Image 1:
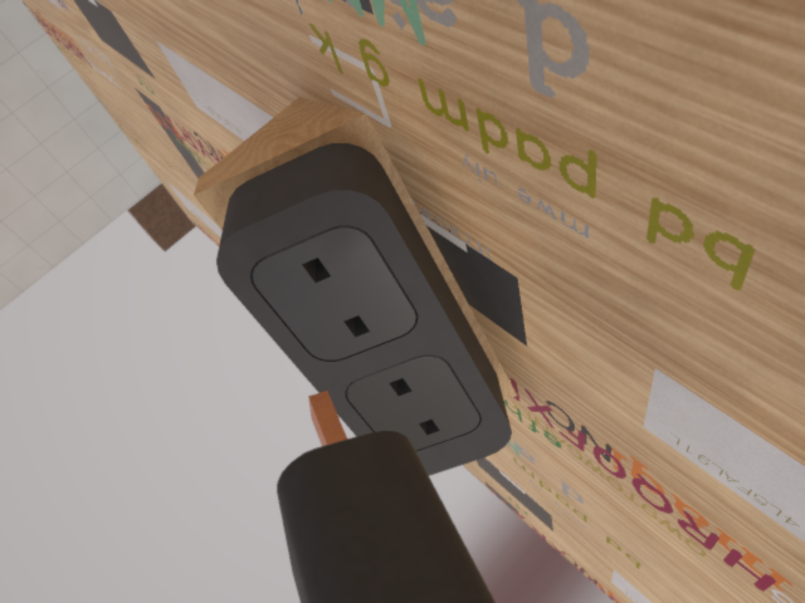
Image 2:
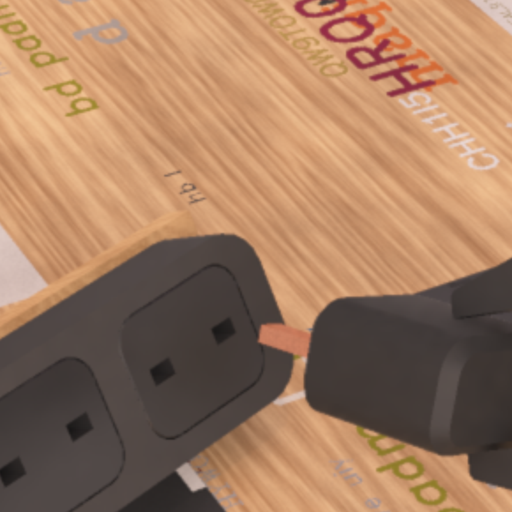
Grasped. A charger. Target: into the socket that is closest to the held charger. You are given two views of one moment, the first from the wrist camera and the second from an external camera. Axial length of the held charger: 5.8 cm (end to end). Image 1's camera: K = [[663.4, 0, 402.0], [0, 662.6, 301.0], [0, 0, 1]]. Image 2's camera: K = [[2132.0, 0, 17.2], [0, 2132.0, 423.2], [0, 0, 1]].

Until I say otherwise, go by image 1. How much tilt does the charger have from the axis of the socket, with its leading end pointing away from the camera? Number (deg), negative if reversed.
7
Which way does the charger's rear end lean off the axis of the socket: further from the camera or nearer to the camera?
Nearer
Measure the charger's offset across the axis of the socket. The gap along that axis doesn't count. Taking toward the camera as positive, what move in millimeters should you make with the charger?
4 mm
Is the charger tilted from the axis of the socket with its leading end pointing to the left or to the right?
Left
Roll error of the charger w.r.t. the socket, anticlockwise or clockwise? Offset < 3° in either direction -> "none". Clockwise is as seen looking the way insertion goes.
Clockwise
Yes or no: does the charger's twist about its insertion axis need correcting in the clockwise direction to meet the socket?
No
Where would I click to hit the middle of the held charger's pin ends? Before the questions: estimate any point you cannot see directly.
(323, 440)
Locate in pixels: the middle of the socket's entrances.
(337, 299)
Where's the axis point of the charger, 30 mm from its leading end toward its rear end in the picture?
(367, 555)
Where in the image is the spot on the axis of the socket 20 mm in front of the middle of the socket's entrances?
(338, 354)
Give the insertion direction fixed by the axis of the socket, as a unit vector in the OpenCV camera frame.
[-0.08, -0.66, 0.75]
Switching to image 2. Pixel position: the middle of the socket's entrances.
(193, 351)
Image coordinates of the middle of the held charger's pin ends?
(300, 330)
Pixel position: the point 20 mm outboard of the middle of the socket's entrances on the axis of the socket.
(247, 348)
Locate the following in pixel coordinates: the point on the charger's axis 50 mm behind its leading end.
(476, 387)
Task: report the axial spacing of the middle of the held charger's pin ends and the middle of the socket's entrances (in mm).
42 mm
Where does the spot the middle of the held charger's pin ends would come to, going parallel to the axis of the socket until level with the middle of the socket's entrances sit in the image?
(182, 336)
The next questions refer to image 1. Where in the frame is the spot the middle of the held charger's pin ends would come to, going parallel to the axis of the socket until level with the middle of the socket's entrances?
(324, 309)
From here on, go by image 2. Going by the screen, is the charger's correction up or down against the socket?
The correction is down on the screen.
